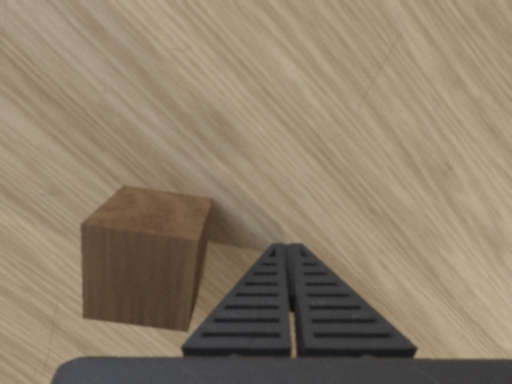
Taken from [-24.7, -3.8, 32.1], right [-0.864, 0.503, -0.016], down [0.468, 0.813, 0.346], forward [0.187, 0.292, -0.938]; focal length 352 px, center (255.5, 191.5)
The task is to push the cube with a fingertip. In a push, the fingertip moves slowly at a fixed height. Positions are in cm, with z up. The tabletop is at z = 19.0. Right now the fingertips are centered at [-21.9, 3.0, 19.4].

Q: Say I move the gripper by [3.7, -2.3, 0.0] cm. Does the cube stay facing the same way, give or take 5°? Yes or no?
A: No

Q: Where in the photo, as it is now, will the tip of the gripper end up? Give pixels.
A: [181, 249]

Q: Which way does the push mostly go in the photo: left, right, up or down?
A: left

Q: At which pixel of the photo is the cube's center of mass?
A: [153, 253]

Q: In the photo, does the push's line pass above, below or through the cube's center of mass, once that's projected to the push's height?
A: Below it

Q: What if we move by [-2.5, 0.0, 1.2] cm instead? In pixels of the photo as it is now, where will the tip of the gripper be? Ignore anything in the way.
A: [349, 238]
